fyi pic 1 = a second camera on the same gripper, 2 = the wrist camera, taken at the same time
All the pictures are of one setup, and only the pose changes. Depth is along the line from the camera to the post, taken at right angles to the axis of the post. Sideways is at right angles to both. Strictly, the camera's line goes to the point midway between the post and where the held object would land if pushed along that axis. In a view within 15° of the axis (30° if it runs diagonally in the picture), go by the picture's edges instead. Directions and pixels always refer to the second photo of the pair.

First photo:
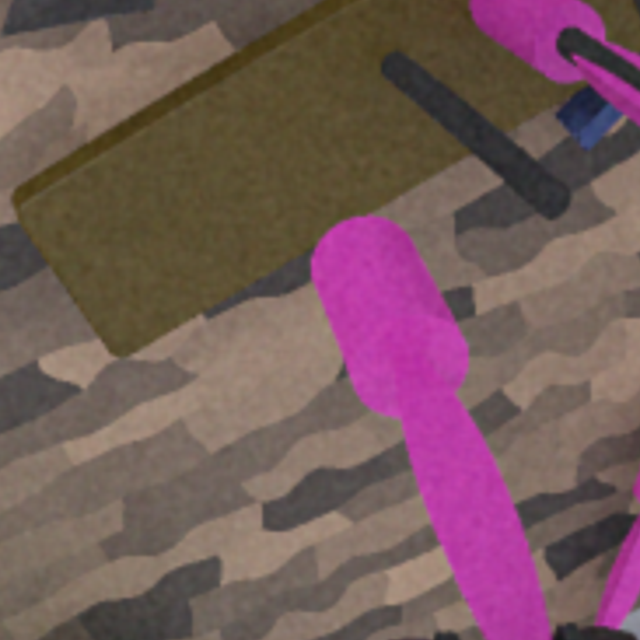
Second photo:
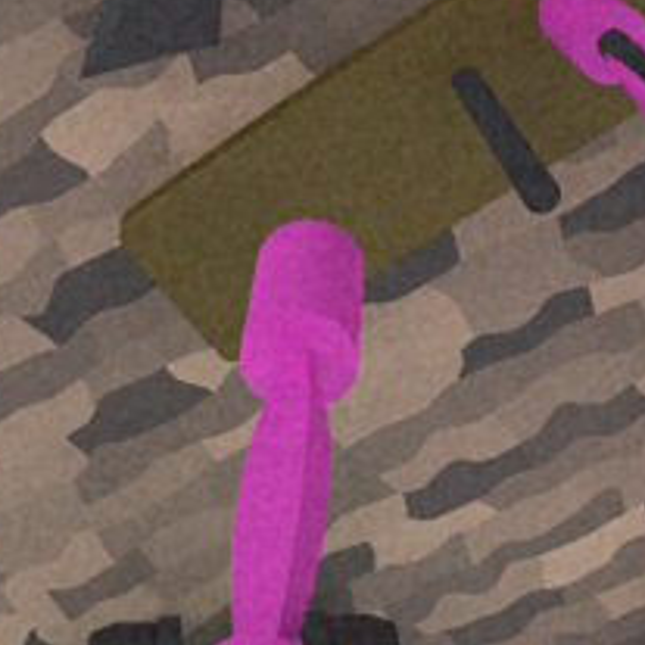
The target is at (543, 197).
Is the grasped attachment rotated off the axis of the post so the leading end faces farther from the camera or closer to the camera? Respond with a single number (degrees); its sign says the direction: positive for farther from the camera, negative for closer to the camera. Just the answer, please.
-0.4
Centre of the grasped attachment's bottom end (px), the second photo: (310, 265)

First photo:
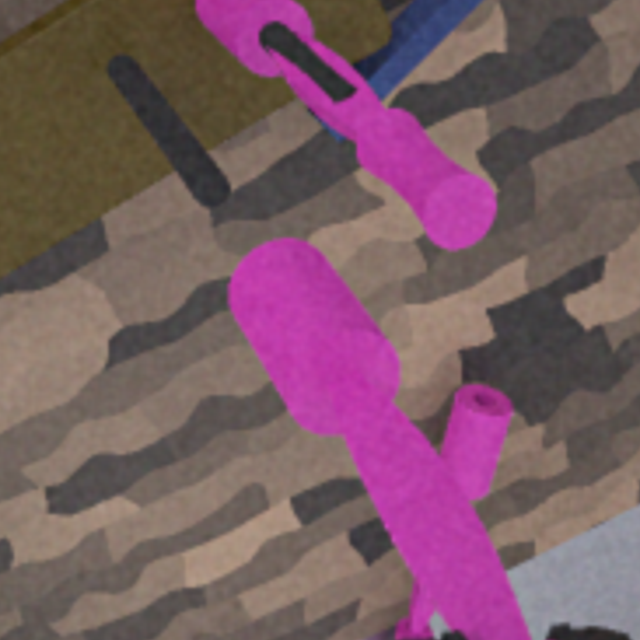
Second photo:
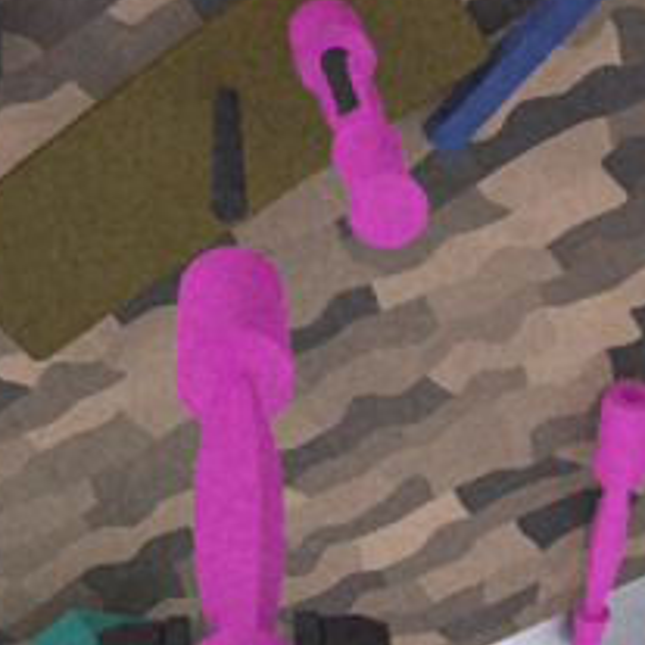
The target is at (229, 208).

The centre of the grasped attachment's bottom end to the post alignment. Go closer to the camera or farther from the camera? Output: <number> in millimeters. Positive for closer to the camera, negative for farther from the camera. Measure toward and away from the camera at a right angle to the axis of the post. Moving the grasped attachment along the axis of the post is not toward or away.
0

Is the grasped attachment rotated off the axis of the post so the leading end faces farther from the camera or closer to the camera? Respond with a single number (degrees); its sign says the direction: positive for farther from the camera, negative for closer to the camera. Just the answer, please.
0.0
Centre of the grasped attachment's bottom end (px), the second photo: (231, 292)

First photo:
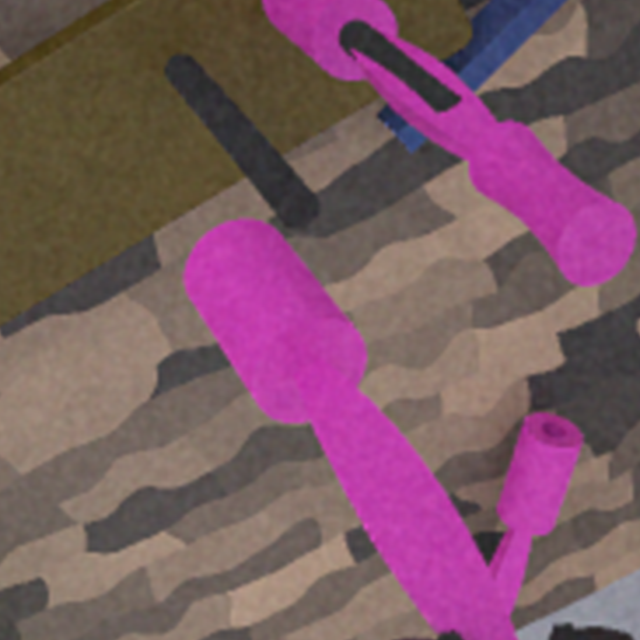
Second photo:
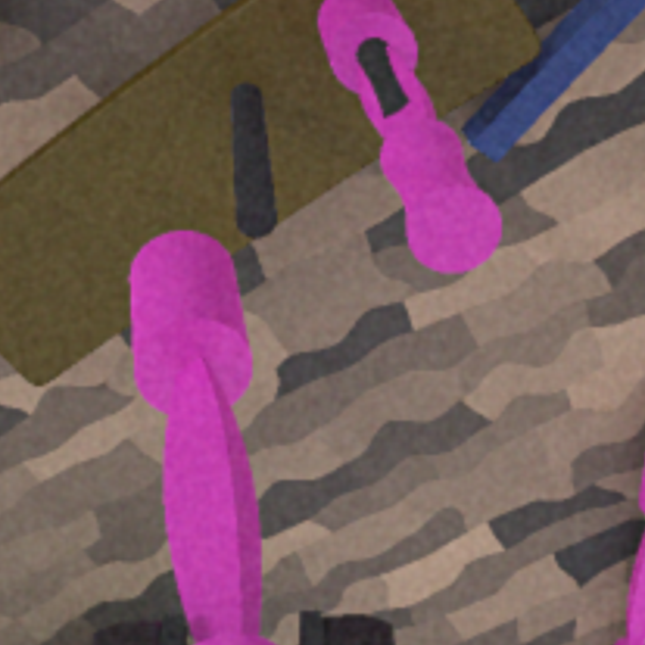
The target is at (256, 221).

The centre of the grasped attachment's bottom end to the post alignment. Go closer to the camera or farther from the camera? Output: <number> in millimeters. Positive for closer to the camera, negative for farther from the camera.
5

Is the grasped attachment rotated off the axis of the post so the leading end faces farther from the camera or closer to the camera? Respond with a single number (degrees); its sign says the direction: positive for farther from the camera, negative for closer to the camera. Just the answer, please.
-2.4
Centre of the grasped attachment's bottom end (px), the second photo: (182, 276)

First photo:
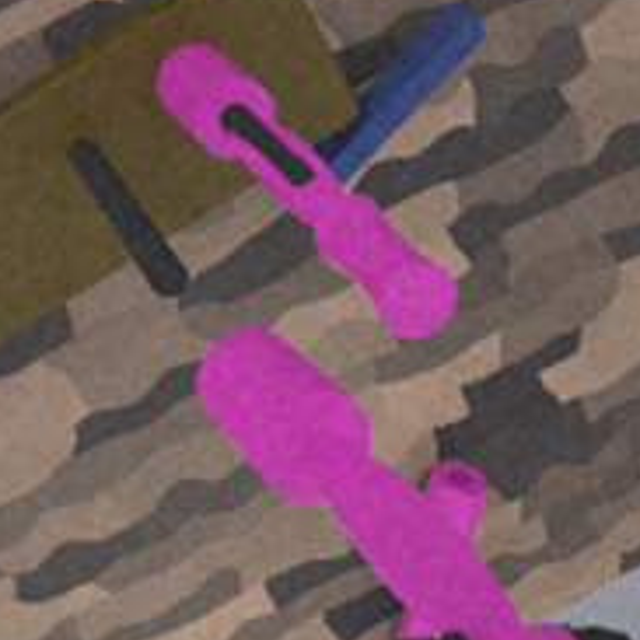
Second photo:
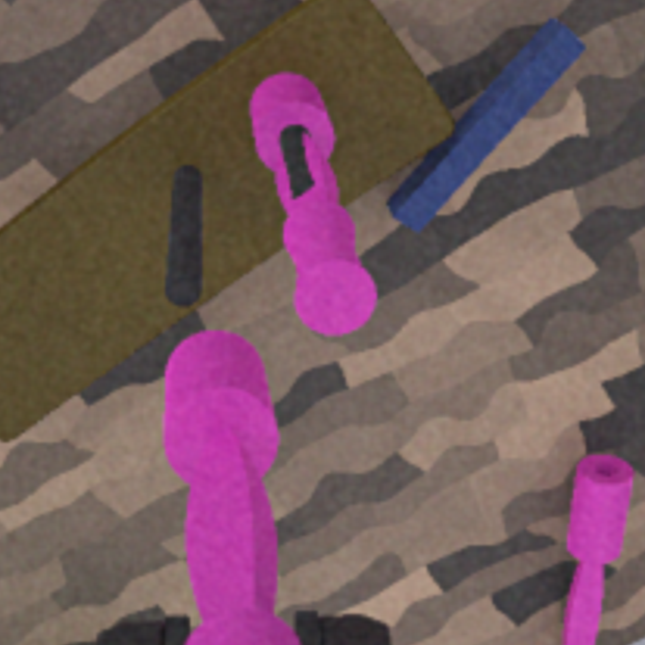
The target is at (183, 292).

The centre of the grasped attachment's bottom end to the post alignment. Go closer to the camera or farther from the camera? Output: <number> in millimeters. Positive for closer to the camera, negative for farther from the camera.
3

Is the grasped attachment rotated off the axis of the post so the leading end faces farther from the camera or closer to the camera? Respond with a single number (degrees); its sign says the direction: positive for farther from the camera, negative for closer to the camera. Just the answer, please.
8.2
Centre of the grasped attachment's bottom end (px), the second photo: (215, 376)

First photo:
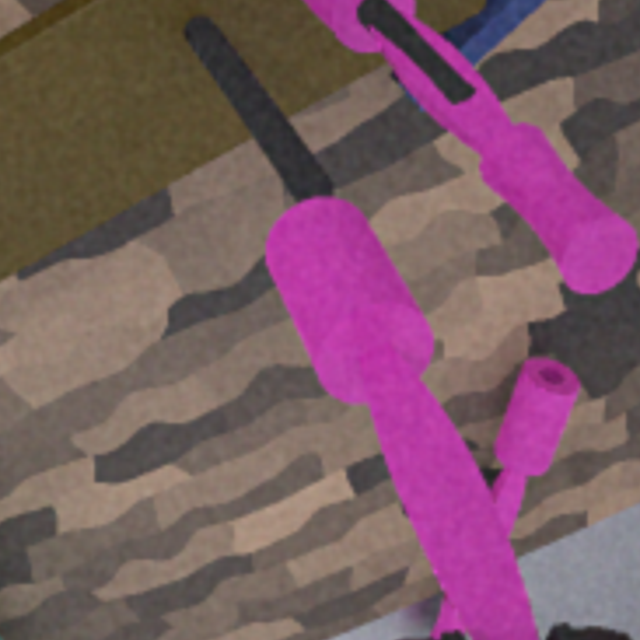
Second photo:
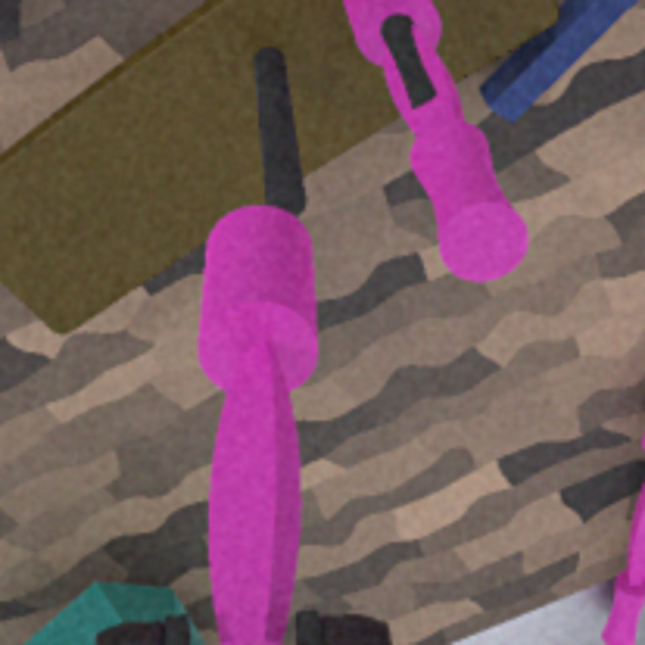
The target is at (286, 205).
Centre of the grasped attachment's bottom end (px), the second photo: (259, 250)
